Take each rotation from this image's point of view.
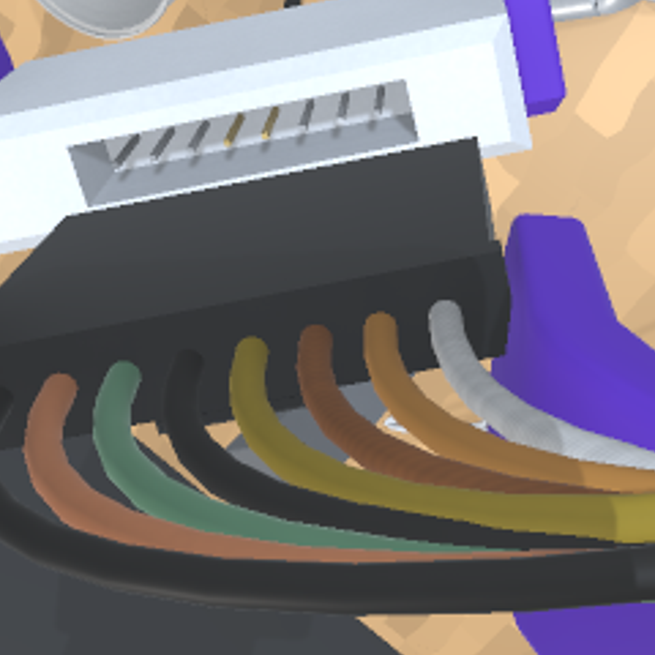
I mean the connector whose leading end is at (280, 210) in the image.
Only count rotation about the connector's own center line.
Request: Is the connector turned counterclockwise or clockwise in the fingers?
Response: counterclockwise
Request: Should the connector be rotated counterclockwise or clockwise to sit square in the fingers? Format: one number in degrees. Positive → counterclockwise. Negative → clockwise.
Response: -16.8
